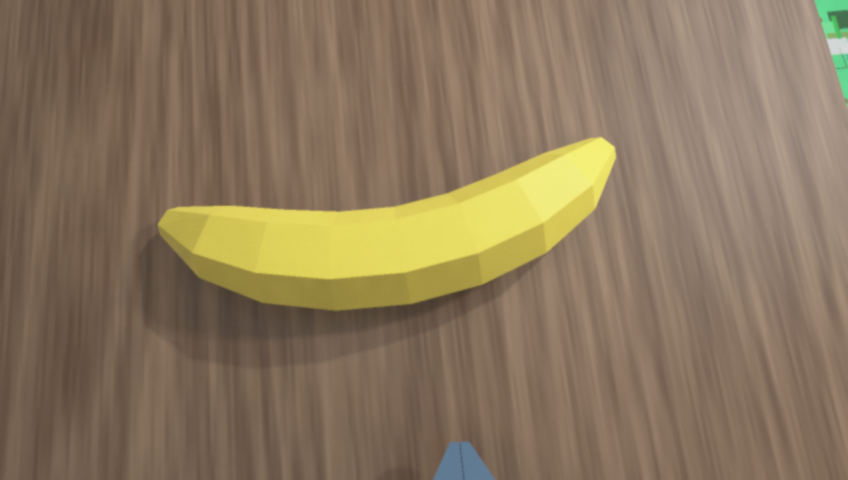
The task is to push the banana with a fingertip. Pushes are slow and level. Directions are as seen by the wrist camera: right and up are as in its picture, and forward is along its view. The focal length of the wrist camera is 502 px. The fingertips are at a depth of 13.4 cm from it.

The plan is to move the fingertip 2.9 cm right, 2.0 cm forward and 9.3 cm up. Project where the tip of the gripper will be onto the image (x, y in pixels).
(550, 117)

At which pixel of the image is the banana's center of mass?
(399, 236)

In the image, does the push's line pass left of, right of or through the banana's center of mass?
Right of it

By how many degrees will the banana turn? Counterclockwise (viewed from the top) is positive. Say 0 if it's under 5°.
22
